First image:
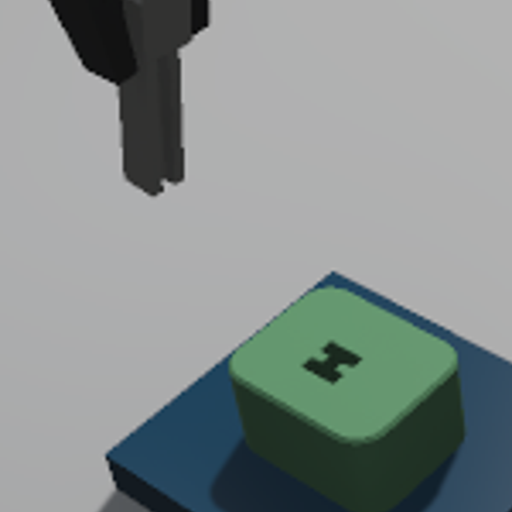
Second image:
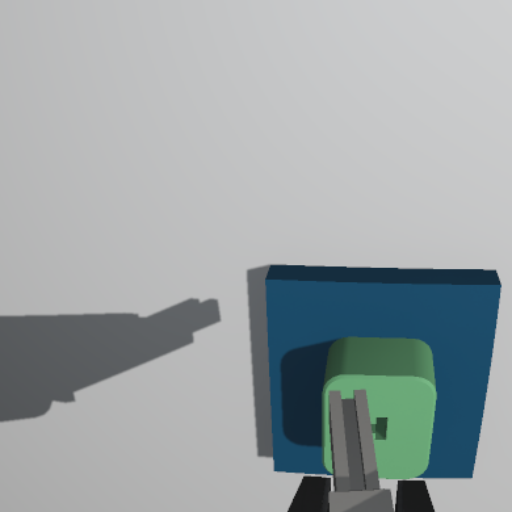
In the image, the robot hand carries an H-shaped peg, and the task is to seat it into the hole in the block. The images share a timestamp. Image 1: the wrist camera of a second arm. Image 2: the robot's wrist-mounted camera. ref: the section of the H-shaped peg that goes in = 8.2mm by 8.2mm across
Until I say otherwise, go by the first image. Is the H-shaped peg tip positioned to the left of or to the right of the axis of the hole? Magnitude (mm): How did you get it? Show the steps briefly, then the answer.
Tip at (154, 179), hole at (331, 362)
Gap along the axis ≈ 34.1 mm
Pushed straight in, it lands at (188, 310)
Its miss has a component of 128.9 px to the left
Scale that way ≈ 4.94 px/mm
Offset = 128.9 / 4.94 = 26.1 mm
Answer: 26.1 mm left
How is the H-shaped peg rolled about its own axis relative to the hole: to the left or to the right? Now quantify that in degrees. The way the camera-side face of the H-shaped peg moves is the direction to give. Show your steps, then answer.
Across its tip, its midline runs from (138, 188) to (170, 171)
Matched to the hole, that would run from (138, 188) to (170, 171)
So it's rolled about 0°
Answer: 0°
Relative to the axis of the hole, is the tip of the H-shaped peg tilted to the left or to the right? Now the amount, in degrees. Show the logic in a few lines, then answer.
Tip at (154, 179)
30 mm back along its center line: (147, 43)
If it were straight, that would be at (120, 47)
The difference has a component of 27.0 px to the right
At about 5.56 px/mm, that's 27.0 / 5.56 = 4.9 mm
Its rear end leans asin(4.9 / 30) = 9° that way, so its tip points to the left
Answer: 9° left
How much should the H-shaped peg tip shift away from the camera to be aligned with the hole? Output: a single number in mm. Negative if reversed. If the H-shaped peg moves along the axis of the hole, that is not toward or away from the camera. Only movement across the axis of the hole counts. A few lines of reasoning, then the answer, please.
The first image: tip at (154, 179), hole at (331, 362)
The second image: tip at (346, 403), hole at (371, 429)
Let g be the gap along the axis, d the offset away from the first image's camera, and s the offset to the right in the first image
s ≈ -26.1 mm
In the first image it looks 40.8 mm out along the axis: 0.73 g + 0.68 d + 0.04 s = 40.8
In the second image it looks -5.7 mm out along the axis: 0.64 g - 0.61 d + 0.47 s = -5.7
Solving: g = 34.1 mm, d = 25.0 mm
Answer: -25.0
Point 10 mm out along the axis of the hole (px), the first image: (325, 325)
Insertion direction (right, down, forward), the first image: [0.08, 0.71, 0.70]
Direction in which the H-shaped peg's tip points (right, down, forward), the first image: [-0.08, 0.74, 0.67]
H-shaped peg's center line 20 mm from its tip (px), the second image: (354, 468)
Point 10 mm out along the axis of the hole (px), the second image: (370, 450)
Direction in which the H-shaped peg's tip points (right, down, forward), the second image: [-0.01, -0.39, 0.92]
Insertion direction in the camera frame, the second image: [0.13, -0.30, 0.95]
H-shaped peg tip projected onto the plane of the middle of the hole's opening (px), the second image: (353, 327)
